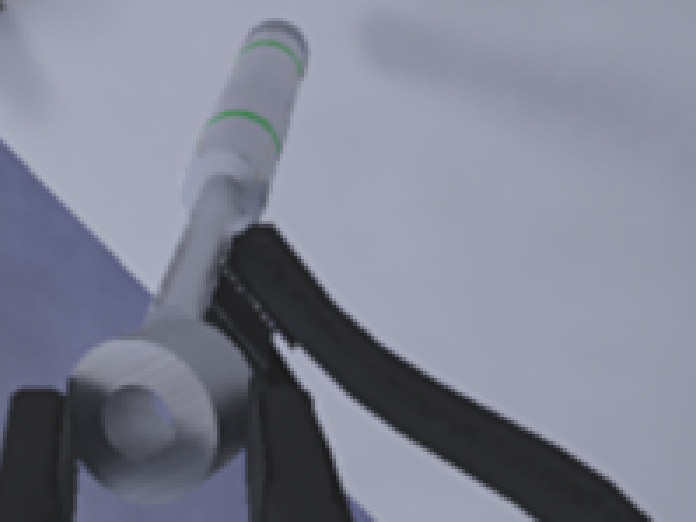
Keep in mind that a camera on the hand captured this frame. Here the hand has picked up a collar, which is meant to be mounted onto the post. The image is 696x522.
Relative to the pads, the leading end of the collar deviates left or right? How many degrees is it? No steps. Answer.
Right, 27°
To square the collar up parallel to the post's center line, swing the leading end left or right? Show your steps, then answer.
Leading end at (184, 395)
10 mm back along its center line: (141, 421)
If it were straight, that would be at (169, 441)
The difference has a component of 33.1 px left
At about 9.68 px/mm, that's 33.1 / 9.68 = 3.4 mm
Its tail end leans asin(3.4 / 10) = 20° that way, so its leading end points right
So: Left
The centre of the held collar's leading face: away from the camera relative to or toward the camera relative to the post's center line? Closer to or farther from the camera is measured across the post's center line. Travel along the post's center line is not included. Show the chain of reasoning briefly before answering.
Leading end at (184, 395), post at (170, 330)
Gap along the axis ≈ 22.9 mm
Pushed straight on, it lands at (212, 309)
Its miss has a component of 33.7 px toward the camera
Scale that way ≈ 7.09 px/mm
Offset = 33.7 / 7.09 = 4.8 mm
So: Toward
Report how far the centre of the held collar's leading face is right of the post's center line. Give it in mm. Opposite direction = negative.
4.1
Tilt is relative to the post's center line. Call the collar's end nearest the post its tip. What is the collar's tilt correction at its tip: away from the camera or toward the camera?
The tip needs 5° toward the camera.
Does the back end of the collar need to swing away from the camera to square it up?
Yes
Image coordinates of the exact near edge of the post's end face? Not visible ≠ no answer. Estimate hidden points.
(178, 306)
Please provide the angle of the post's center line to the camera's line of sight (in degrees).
27°
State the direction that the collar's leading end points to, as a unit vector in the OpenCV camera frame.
[0.44, -0.30, 0.84]
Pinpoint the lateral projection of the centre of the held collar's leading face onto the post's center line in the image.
(137, 418)
